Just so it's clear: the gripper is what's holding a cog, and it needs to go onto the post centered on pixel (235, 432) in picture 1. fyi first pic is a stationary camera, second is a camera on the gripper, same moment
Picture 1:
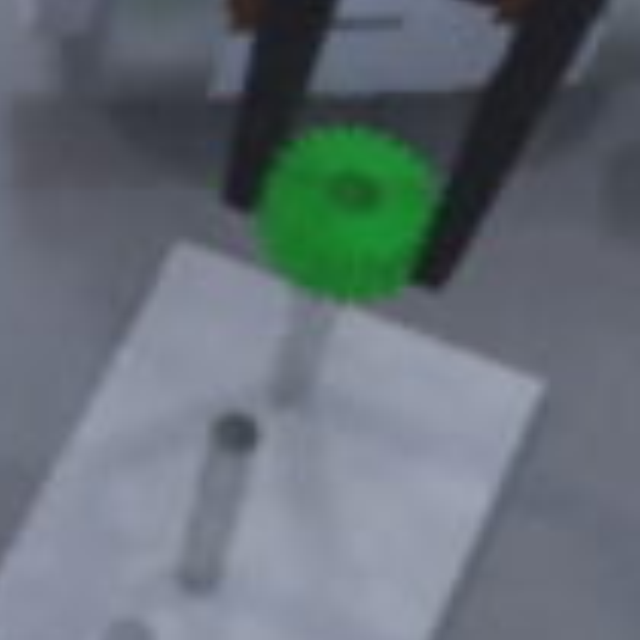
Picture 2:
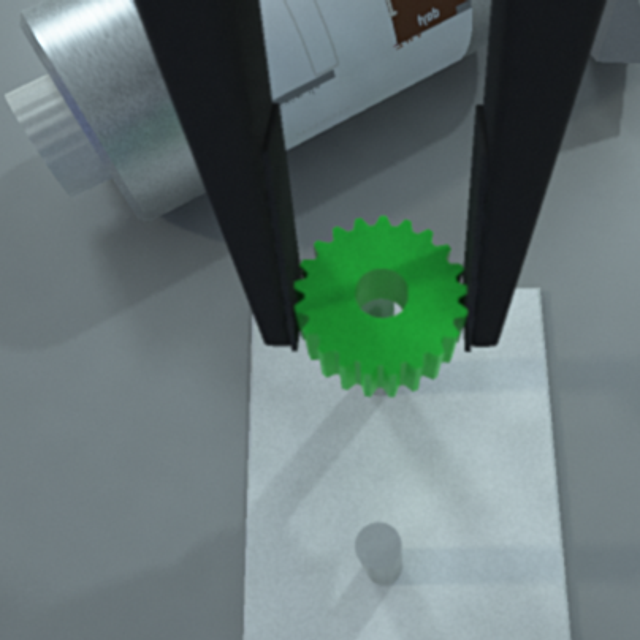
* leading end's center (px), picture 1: x=337, y=238
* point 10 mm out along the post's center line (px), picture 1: x=244, y=399
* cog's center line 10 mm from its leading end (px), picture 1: x=350, y=203
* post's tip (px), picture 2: x=378, y=545
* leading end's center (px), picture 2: x=381, y=321
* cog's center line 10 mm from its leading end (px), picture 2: x=381, y=300
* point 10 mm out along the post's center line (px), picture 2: x=376, y=539
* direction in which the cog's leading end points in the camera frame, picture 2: [-0.05, 0.28, 0.96]
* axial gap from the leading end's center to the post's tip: 0.9 cm
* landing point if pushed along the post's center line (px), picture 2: x=382, y=339
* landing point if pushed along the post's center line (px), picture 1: x=328, y=270
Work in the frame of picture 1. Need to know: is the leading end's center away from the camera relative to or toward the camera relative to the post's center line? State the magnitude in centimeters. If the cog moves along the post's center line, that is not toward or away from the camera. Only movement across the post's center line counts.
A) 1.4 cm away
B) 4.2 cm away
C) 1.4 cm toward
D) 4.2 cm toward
B
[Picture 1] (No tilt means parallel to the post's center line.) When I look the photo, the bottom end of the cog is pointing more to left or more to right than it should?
left
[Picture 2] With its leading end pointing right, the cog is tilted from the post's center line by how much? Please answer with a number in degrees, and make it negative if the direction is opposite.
-2
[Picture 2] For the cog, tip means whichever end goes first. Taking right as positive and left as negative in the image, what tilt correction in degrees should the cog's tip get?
2°
